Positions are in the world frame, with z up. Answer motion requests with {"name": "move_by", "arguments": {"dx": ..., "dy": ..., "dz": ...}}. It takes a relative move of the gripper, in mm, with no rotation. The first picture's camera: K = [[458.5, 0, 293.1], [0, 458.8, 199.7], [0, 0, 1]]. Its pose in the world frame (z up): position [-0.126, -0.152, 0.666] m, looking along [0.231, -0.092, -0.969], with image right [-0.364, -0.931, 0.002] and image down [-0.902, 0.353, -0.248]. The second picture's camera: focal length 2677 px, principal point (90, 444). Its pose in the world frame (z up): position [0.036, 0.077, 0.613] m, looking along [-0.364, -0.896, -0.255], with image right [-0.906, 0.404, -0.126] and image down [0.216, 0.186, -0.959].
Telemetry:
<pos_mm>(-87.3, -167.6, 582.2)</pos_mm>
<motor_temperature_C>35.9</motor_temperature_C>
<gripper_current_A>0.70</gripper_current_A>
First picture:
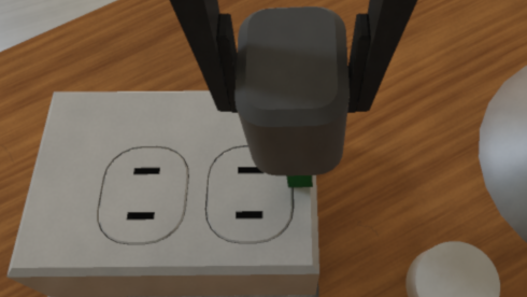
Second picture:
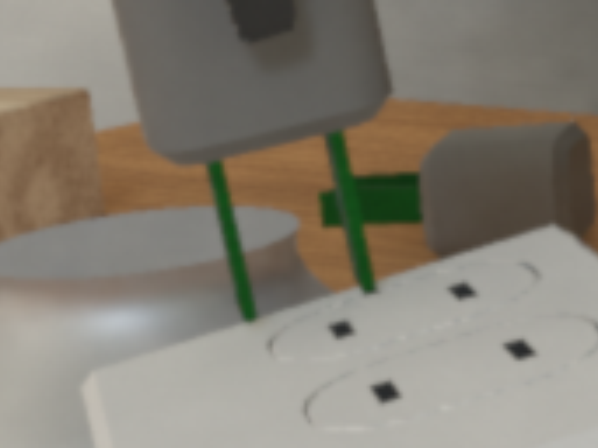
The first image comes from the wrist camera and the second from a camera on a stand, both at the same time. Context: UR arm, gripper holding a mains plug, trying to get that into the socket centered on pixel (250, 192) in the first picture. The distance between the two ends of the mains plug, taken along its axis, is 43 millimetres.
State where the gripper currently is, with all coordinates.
(-87.3, -167.6, 582.2)

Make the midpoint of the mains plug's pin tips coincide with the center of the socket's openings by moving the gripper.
{"name": "move_by", "arguments": {"dx": -2.8, "dy": 15.0, "dz": 0.7}}
